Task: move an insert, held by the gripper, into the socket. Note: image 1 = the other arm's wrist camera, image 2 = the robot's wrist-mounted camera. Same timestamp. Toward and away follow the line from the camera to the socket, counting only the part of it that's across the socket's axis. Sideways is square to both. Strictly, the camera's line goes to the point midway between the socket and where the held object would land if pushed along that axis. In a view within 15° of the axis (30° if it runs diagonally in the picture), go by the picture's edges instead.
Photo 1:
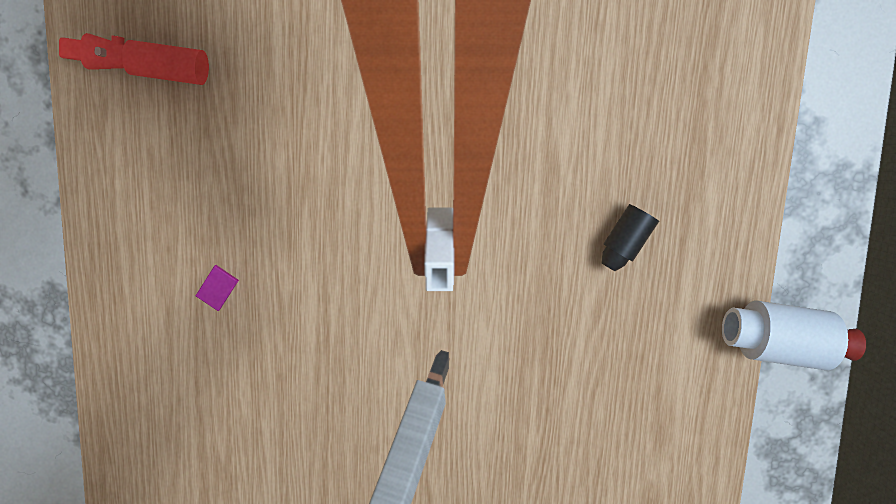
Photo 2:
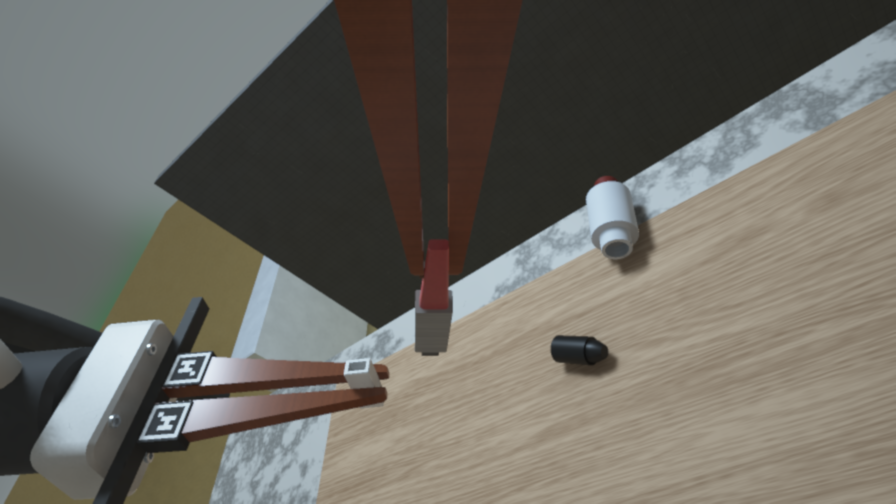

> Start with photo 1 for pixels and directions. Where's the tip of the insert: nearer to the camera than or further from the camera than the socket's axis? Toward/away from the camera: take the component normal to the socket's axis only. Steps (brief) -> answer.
Photo 1: tip at (445, 354), socket at (439, 278)
Photo 2: tip at (429, 353), socket at (357, 366)
Let g be the gap along the axis, d the offset away from photo 1's camera, and s the offset to the right in photo 1
s ≈ 1.8 mm
In photo 1 it looks 21.5 mm out along the axis: 0.69 g + 0.72 d - 0.01 s = 21.5
In photo 2 it looks -7.6 mm out along the axis: 0.66 g - 0.34 d + 0.67 s = -7.6
Solving: g = 1.4 mm, d = 28.6 mm
Final answer: further
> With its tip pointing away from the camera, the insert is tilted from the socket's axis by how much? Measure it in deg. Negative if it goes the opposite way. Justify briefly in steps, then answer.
If it were straight, the insert would be seen about 52° from end-on
It's seen about 66° from end-on
Its rear end leans 66 - 52 = 14° further from the camera, so its tip points nearer to the camera
Final answer: -14
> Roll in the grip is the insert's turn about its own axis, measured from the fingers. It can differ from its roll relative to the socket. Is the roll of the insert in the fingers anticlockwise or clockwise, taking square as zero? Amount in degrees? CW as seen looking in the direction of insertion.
0 deg
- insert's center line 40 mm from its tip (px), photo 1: (392, 498)
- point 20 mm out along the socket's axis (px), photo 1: (438, 340)
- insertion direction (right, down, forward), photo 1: [0.00, -0.66, 0.75]
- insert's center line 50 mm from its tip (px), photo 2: (434, 296)
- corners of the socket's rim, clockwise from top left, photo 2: (349, 362), (366, 360), (365, 369), (347, 371)
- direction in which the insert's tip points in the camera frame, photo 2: [-0.06, 0.50, 0.86]
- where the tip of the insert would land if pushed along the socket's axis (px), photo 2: (430, 355)
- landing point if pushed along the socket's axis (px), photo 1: (445, 350)
